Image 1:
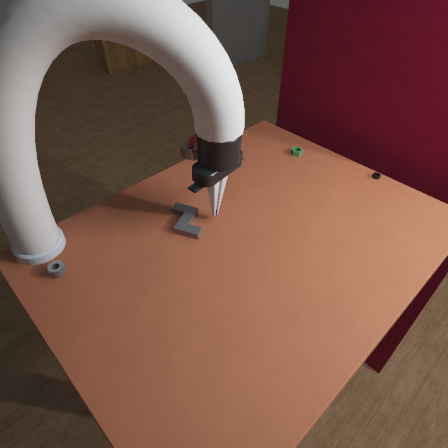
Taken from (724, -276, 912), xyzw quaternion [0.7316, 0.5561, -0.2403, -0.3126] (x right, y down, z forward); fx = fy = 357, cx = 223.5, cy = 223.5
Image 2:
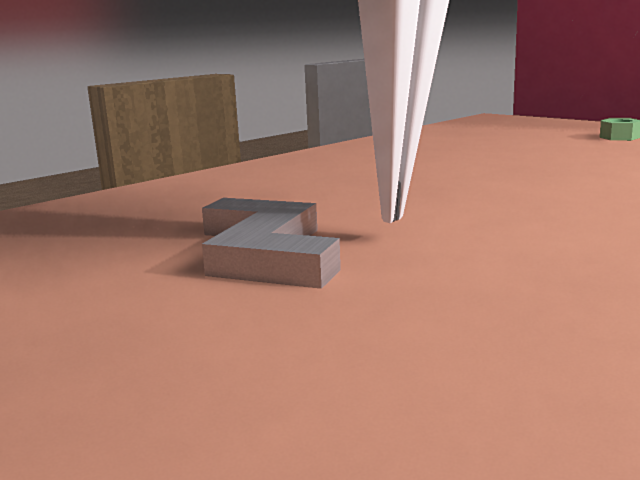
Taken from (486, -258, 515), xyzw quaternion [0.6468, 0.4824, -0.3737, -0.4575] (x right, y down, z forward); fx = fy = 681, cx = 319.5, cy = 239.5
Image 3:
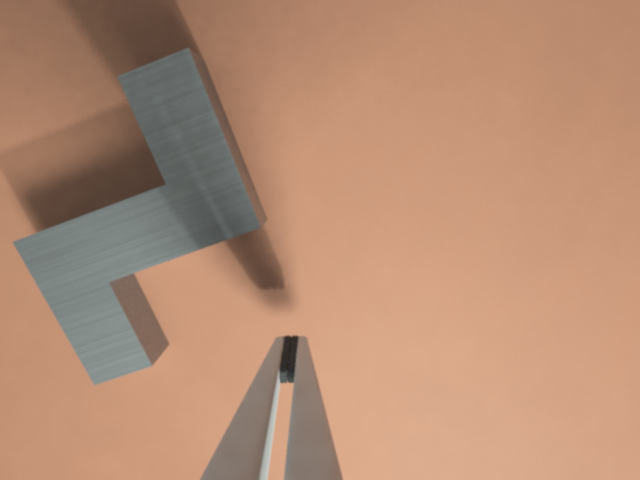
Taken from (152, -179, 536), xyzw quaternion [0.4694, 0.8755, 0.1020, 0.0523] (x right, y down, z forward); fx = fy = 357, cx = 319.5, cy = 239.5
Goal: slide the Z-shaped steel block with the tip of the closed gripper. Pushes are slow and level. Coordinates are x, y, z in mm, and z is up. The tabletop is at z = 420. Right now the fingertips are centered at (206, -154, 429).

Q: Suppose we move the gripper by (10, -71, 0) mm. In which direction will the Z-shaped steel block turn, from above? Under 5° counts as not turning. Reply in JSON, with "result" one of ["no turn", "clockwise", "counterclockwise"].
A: {"result": "clockwise"}
